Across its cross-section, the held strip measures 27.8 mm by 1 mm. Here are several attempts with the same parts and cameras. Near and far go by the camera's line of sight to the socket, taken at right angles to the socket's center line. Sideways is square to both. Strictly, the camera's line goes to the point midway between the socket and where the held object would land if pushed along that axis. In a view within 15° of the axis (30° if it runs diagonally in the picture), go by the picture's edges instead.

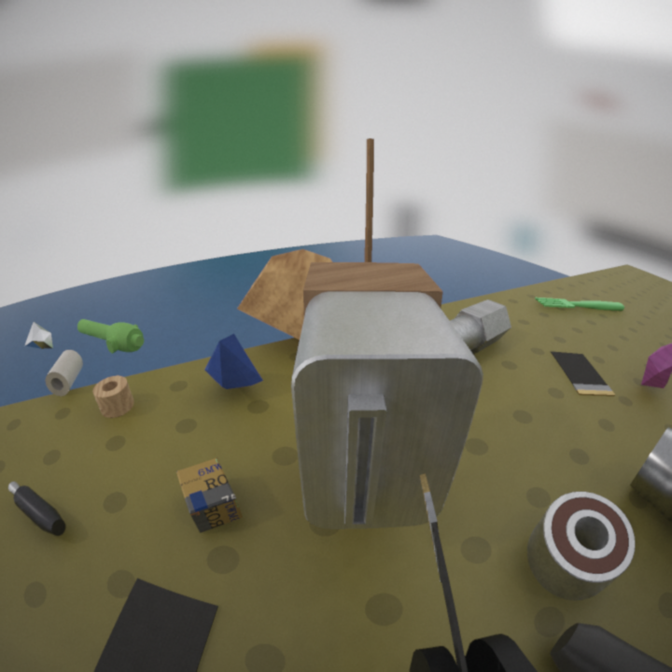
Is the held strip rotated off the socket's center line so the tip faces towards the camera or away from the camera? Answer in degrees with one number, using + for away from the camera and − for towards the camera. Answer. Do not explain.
0
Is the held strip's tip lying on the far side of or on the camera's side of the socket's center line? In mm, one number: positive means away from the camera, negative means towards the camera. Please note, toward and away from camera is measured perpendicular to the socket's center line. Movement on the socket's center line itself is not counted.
+13.6
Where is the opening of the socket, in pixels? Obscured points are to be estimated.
x=362, y=480
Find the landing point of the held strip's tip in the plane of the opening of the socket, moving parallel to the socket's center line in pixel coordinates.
x=428, y=510

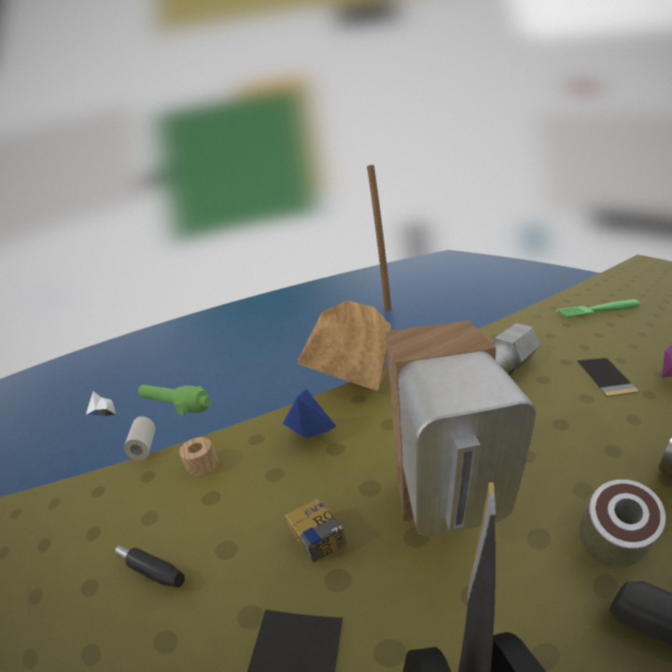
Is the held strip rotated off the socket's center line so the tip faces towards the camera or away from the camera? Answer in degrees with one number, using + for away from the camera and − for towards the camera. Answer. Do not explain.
+17
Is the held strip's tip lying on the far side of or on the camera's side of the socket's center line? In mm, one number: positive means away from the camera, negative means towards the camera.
-2.6
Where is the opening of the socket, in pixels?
x=463, y=493
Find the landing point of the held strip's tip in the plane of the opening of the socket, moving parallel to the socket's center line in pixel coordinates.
x=464, y=486

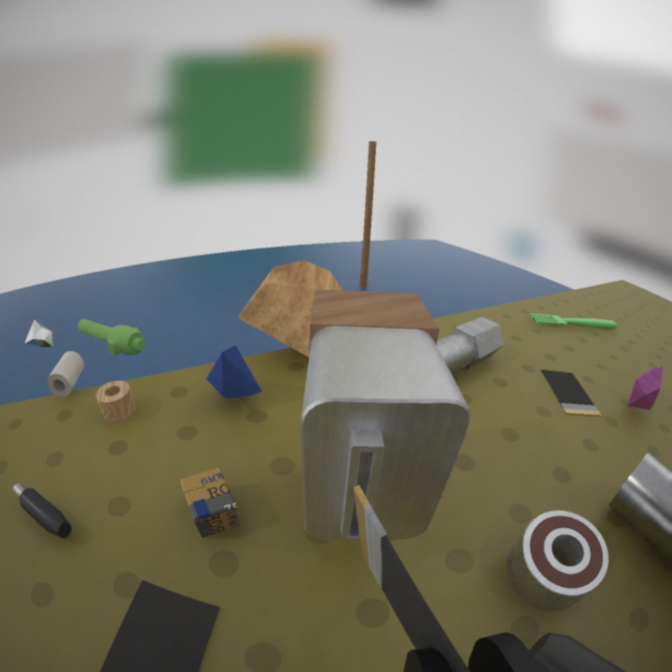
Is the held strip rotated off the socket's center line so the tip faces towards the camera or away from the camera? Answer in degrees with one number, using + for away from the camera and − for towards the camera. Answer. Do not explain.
-4
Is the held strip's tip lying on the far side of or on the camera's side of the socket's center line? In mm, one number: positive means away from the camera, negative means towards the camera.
+0.5
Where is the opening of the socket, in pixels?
x=359, y=502
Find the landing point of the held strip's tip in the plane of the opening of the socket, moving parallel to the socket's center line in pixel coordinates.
x=359, y=503

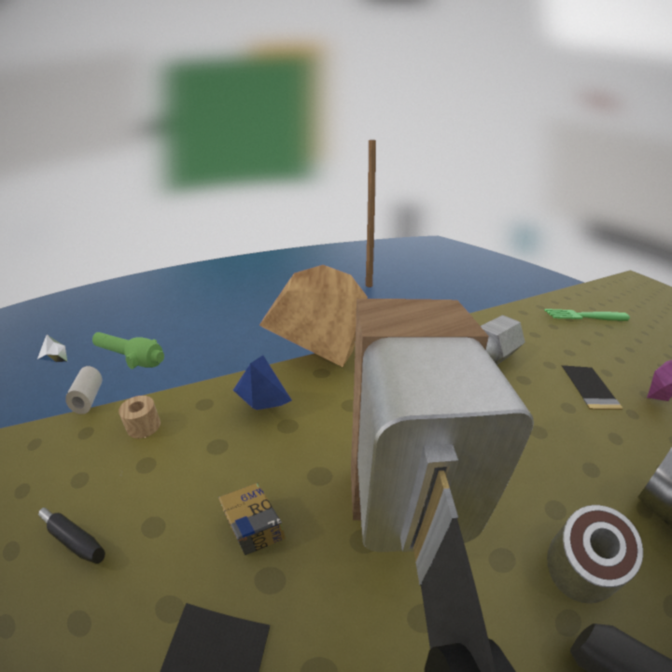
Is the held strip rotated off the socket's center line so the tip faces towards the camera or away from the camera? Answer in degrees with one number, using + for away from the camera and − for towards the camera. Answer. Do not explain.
0
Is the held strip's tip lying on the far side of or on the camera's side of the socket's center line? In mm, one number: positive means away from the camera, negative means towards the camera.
0.0
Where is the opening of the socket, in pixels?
x=426, y=514
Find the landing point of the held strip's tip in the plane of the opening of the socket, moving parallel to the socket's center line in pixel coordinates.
x=426, y=514

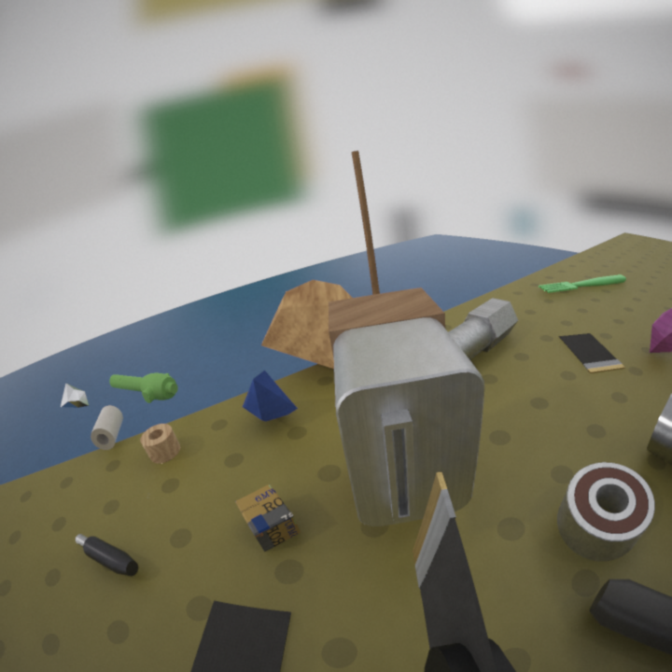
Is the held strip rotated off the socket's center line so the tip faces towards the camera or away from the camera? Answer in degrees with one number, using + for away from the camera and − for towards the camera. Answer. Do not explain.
0
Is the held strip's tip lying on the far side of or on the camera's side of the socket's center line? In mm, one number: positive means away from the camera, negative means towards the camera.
+2.3
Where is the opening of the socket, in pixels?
x=402, y=479
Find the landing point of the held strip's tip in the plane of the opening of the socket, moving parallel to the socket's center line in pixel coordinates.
x=416, y=482

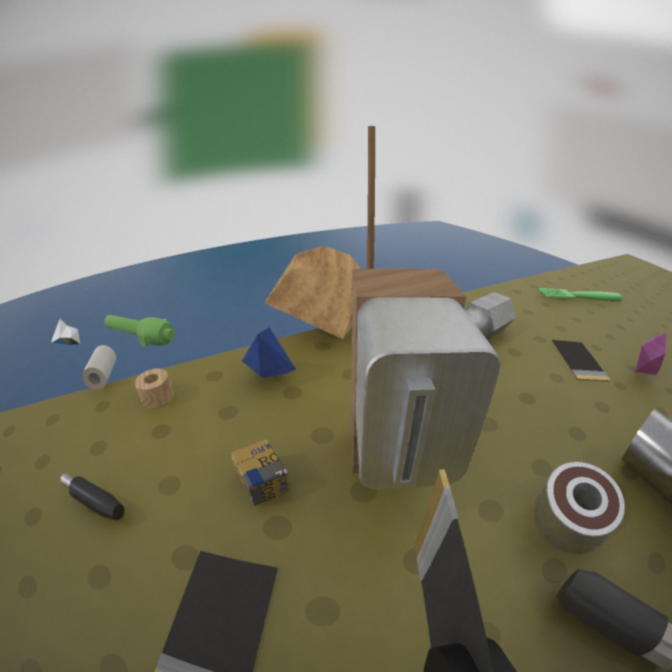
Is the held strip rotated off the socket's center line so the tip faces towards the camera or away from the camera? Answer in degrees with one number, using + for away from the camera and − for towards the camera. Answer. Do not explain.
0
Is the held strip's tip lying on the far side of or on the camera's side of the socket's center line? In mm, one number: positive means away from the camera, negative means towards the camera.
+0.4
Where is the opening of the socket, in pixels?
x=413, y=444
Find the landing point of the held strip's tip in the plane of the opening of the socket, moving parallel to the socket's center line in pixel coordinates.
x=412, y=445

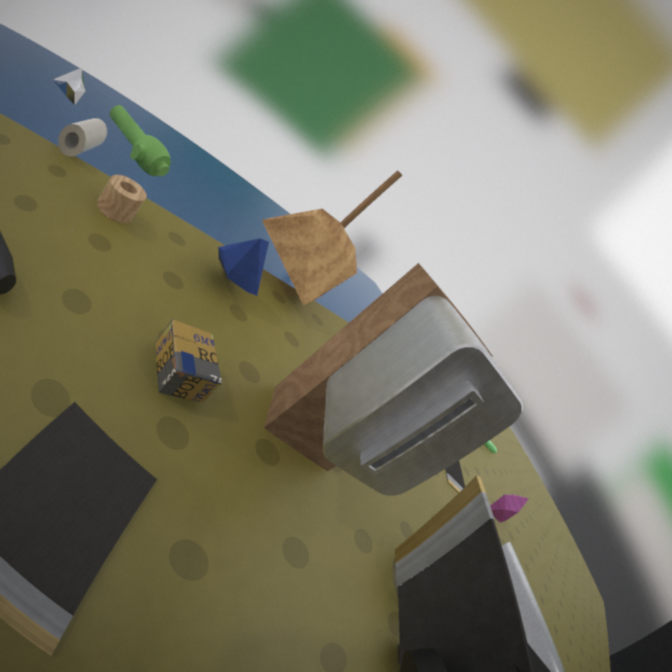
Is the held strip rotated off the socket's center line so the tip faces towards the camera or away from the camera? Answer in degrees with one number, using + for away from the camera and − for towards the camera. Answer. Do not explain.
+4
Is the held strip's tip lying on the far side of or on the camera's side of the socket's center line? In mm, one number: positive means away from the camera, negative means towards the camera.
+5.9
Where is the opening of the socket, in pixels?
x=421, y=438
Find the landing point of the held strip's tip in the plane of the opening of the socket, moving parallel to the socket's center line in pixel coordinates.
x=420, y=455

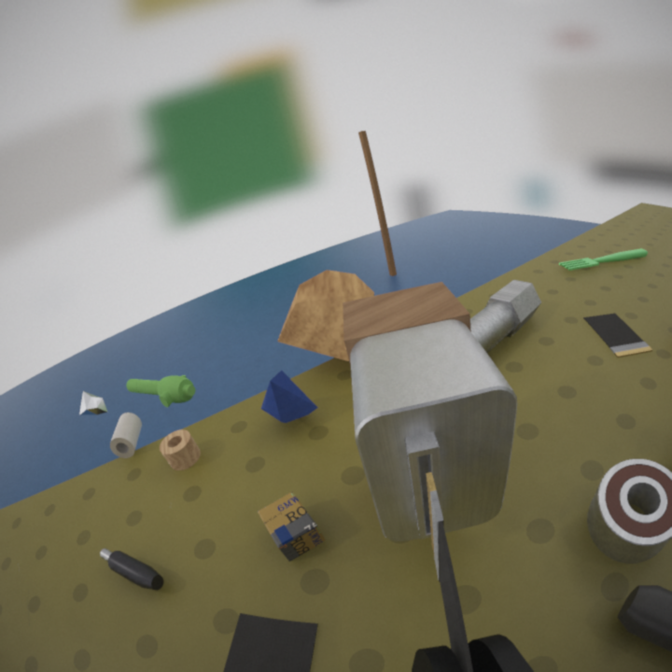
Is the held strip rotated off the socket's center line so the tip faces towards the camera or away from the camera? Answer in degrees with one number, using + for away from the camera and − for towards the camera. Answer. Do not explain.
0
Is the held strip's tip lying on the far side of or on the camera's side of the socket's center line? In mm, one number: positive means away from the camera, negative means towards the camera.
+0.3
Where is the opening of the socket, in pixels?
x=428, y=501
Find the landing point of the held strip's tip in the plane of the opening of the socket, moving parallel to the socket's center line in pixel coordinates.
x=429, y=502
